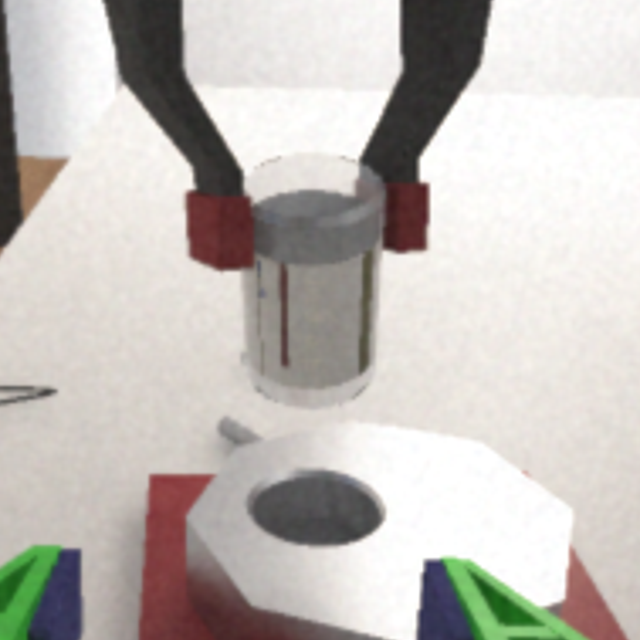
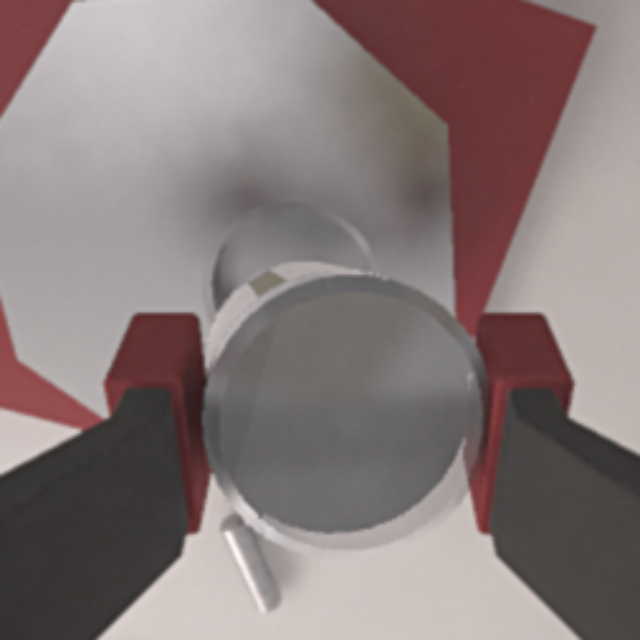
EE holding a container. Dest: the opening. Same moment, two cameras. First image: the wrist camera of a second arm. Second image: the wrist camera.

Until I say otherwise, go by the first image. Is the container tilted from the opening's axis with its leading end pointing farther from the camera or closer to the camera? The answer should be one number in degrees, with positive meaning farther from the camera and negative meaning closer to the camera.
14

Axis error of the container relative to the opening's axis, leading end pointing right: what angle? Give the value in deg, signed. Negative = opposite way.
2

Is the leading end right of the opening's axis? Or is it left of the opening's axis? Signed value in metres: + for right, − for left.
-0.004

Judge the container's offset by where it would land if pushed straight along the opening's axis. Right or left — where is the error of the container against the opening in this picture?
Left
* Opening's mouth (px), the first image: (316, 505)
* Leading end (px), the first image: (310, 371)
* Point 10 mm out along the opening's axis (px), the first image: (318, 477)
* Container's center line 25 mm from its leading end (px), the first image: (310, 299)
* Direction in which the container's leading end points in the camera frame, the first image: [0.03, 0.75, 0.66]
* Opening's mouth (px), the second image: (291, 292)
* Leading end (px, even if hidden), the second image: (303, 357)
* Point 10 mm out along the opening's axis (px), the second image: (289, 304)
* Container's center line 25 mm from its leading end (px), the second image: (319, 379)
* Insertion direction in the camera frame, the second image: [0.00, -0.42, 0.91]
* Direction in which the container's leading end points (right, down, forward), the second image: [-0.14, -0.22, 0.97]
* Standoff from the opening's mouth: 0.047 m
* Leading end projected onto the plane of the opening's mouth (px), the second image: (311, 292)
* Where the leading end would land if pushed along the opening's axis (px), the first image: (302, 508)
